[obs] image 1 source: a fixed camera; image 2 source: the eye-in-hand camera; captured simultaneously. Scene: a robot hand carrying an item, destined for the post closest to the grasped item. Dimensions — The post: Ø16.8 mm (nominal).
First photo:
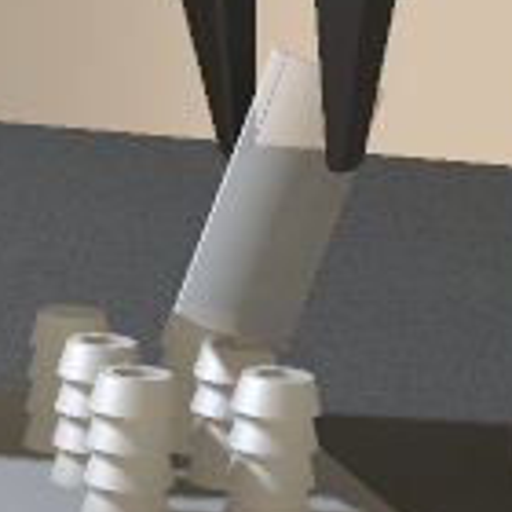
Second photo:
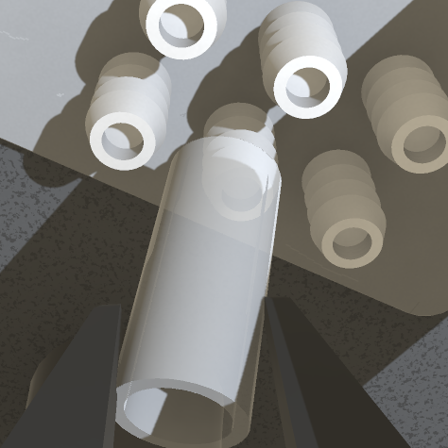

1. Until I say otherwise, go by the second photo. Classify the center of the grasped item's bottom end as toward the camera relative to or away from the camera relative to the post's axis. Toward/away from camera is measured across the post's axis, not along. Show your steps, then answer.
The second photo: leading end at (225, 177), post at (241, 194)
The first photo: leading end at (228, 331), post at (238, 342)
Let g be the gap along the axis, d the offset away from the second photo's camera, and s the offset to the right in the second photo
s ≈ -3.2 mm
In the second photo it looks -3.7 mm out along the axis: 0.52 g + 0.86 d + 0.02 s = -3.7
In the first photo it looks 2.0 mm out along the axis: 0.98 g + 0.15 d + 0.14 s = 2.0
Solving: g = 3.5 mm, d = -6.3 mm
So: toward

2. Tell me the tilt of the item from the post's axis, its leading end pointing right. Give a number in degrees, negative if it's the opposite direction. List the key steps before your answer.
Leading end at (225, 177)
50 mm back along its center line: (181, 401)
If it were straight, that would be at (227, 347)
The difference has a component of 50.4 px left
At about 6.63 px/mm, that's 50.4 / 6.63 = 7.6 mm
Its back end leans asin(7.6 / 50) = 9° that way, so its leading end points right
So: 9

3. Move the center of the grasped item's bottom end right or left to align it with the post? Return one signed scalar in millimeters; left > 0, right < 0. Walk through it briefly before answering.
Leading end at (225, 177), post at (241, 194)
Gap along the axis ≈ 3.4 mm
Pushed straight on, it lands at (225, 168)
Its miss has a component of 15.4 px left
Scale that way ≈ 4.89 px/mm
Offset = 15.4 / 4.89 = 3.1 mm
So: -3.1

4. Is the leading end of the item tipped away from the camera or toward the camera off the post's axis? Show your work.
If it were straight, the item would be seen about 30° from end-on
It's seen about 46° from end-on
Its back end leans 46 - 30 = 16° away from the camera, so its leading end points toward the camera
So: toward
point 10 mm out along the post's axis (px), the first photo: (242, 291)
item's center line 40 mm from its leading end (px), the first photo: (304, 133)
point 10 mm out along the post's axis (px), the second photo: (242, 220)
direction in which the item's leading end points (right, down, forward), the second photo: [0.15, -0.72, 0.68]
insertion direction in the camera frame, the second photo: [0.01, -0.51, 0.86]
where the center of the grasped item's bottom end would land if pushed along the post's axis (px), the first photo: (227, 349)
